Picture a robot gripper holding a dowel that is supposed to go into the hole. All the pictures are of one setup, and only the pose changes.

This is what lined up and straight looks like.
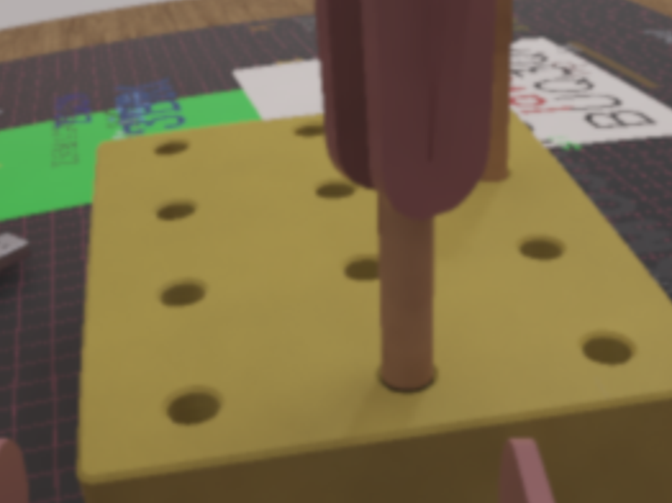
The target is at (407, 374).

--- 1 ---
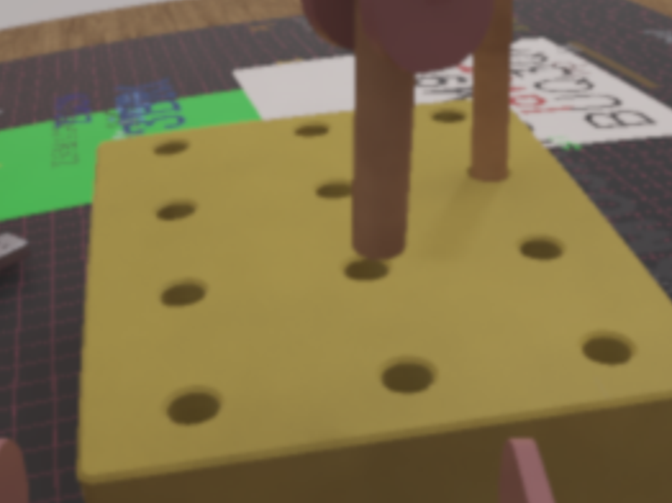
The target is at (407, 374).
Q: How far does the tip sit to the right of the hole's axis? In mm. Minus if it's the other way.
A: -4

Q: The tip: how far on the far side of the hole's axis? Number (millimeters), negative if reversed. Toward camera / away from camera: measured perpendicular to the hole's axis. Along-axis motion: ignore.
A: +2

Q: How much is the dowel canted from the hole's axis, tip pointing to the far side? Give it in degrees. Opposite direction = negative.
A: +7

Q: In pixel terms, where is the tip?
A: (378, 243)

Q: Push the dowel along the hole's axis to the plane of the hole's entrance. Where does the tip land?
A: (381, 366)

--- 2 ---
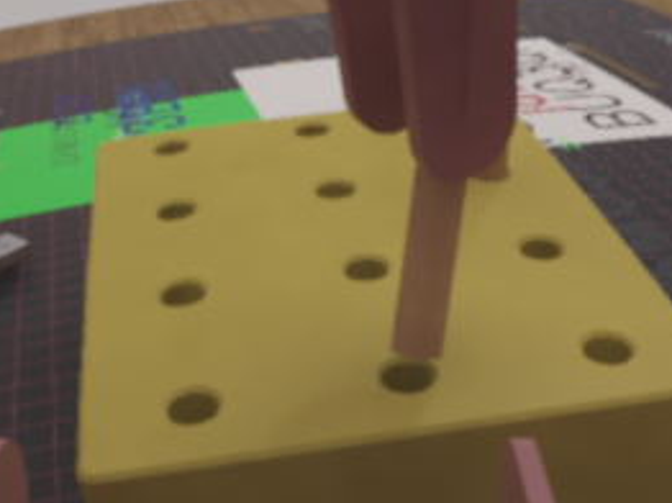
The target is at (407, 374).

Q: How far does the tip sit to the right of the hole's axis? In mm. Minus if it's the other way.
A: +1

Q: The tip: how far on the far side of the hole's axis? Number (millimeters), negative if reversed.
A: +1

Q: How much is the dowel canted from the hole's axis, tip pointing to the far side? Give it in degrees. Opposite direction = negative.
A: -23

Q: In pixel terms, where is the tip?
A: (415, 353)

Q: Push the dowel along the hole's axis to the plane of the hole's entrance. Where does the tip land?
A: (415, 370)

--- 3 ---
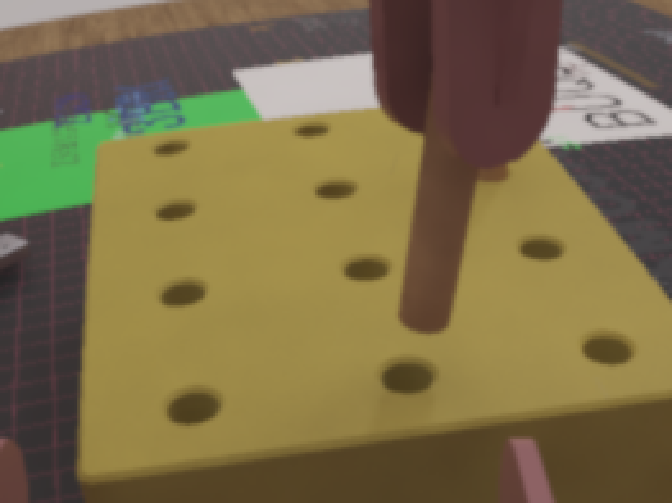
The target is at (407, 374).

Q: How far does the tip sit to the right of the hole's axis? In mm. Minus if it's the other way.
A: +2

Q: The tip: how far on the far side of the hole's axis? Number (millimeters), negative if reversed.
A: +2

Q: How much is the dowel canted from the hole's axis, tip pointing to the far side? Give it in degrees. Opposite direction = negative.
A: +5

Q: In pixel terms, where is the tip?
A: (424, 317)

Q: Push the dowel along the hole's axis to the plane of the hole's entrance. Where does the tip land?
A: (423, 367)

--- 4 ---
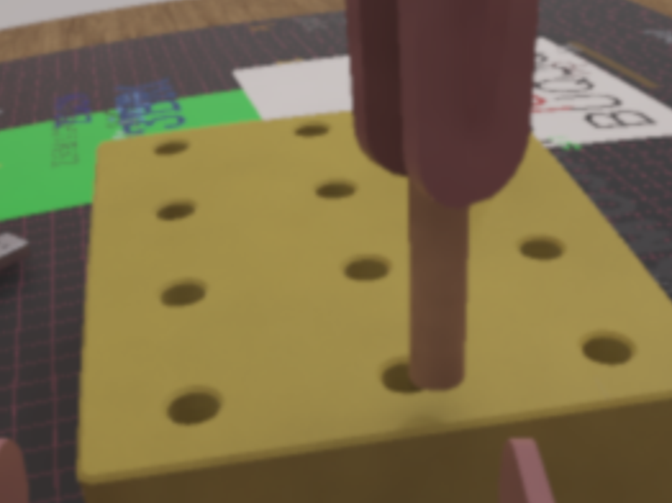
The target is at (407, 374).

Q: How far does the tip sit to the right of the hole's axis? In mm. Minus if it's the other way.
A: +4

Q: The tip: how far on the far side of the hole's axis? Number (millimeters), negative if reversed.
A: -8

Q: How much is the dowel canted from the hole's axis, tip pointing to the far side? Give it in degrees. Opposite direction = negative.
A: 0

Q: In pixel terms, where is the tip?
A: (437, 374)

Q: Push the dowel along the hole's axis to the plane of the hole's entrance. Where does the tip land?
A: (436, 409)

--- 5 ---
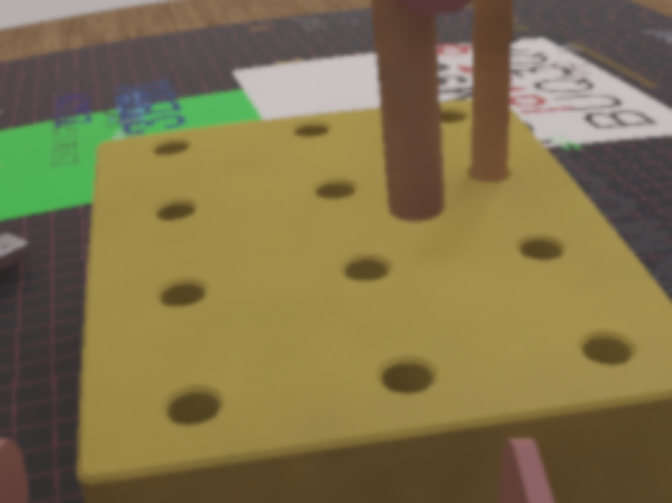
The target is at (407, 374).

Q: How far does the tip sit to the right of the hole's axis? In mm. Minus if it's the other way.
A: +1

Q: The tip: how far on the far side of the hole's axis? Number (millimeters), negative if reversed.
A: +1

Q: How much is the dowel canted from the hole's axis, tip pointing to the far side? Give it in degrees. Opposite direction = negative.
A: +3

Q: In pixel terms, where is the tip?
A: (416, 207)

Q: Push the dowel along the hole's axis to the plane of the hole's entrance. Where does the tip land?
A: (417, 369)

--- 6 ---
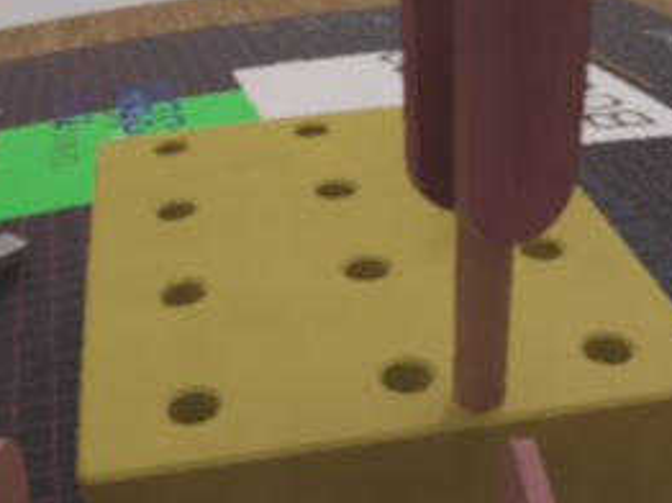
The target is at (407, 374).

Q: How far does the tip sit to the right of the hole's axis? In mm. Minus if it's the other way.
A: +10

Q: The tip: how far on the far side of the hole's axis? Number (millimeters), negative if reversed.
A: -5

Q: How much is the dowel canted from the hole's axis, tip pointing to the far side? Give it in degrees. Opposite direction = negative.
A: +3

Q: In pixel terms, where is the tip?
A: (479, 395)

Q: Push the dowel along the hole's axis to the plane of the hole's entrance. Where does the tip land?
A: (479, 397)
